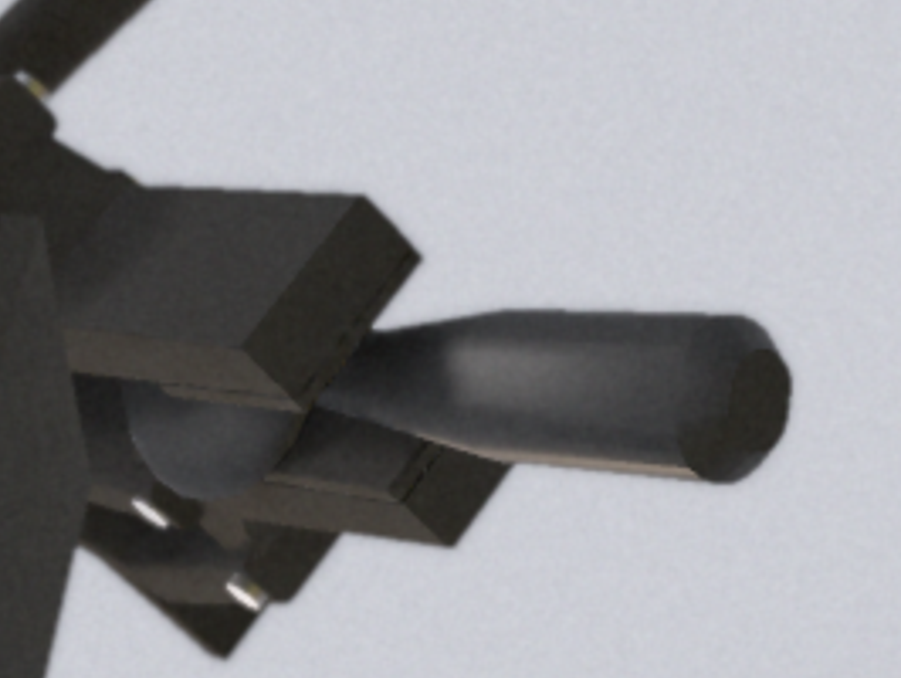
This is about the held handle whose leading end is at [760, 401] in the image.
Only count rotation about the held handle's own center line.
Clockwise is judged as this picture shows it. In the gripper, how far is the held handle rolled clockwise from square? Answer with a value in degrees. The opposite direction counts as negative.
-32
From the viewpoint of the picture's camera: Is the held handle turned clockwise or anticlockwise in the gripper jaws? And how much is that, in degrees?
32 deg anticlockwise
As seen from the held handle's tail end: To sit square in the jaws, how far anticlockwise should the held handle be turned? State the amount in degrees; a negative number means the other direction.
+32
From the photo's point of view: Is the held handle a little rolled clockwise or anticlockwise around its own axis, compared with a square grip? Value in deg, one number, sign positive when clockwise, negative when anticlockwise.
-32
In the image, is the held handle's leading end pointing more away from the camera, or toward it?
toward
